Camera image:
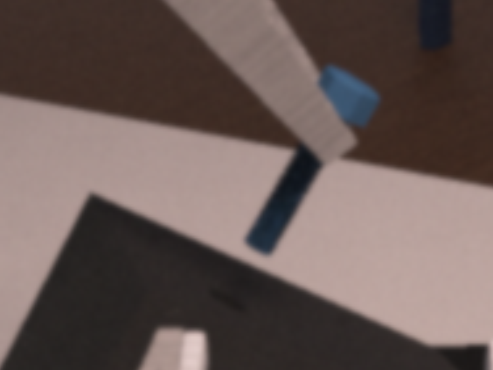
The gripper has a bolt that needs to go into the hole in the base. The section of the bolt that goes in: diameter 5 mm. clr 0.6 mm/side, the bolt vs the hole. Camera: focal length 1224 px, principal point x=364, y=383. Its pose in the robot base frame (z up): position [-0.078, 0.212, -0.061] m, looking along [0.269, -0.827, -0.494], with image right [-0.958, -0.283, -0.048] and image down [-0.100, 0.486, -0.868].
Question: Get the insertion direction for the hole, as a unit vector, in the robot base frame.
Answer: [0.46, 0.36, -0.81]
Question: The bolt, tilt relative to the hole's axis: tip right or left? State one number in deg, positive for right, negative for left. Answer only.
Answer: -1
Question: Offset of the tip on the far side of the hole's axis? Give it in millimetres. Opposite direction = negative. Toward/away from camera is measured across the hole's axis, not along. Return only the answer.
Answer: 1
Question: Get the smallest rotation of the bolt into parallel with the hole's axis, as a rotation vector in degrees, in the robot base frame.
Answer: [4, 1, 3]
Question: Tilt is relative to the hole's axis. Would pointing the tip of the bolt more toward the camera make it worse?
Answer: No
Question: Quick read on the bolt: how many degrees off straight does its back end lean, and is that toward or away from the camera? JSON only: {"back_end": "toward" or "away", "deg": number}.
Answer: {"back_end": "toward", "deg": 5}
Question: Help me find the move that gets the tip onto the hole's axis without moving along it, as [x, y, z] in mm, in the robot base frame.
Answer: [-0.2, 0.9, 0.3]
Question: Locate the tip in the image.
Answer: x=257, y=247
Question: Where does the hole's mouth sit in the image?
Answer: x=227, y=300
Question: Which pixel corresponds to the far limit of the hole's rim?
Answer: x=229, y=296
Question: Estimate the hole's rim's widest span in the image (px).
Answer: 42
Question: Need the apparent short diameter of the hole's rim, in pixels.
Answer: 9
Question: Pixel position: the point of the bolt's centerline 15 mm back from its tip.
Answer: x=307, y=160
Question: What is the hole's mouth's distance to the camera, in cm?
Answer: 18.4 cm
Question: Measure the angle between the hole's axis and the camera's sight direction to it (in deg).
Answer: 77
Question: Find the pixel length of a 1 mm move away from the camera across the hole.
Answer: 1.5
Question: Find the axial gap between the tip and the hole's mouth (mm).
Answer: 9
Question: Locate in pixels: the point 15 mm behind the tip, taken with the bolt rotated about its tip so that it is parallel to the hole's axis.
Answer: x=307, y=158
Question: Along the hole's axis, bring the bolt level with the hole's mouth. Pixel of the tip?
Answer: x=228, y=299
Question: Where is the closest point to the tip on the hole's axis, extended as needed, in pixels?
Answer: x=256, y=248
